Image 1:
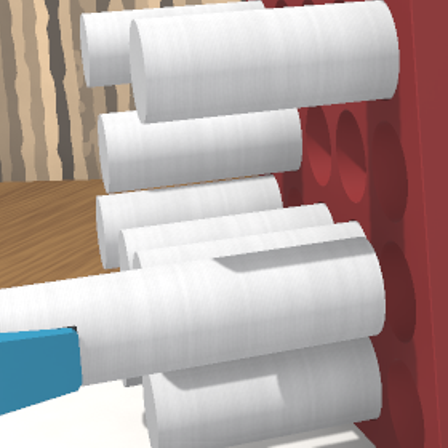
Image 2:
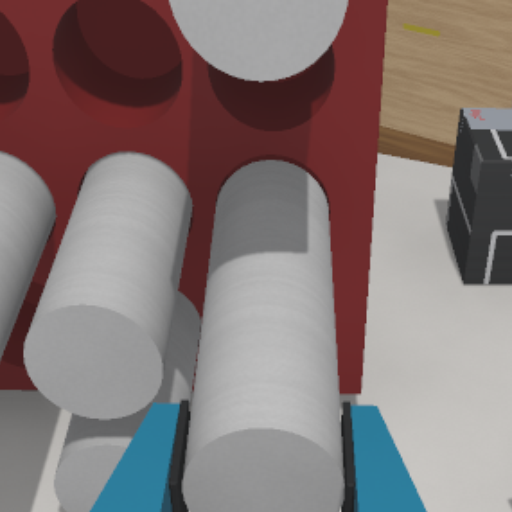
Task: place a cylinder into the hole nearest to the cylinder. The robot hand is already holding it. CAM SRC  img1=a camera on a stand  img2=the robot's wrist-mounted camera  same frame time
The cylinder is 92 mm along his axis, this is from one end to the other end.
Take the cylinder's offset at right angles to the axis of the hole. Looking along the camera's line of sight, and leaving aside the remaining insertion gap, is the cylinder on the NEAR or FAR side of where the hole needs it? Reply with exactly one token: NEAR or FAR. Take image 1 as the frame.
NEAR
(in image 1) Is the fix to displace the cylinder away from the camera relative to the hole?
Yes
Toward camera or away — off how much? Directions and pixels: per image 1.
0.9 mm toward the camera.
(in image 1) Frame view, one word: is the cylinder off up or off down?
up
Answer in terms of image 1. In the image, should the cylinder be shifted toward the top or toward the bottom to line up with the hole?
Toward the bottom
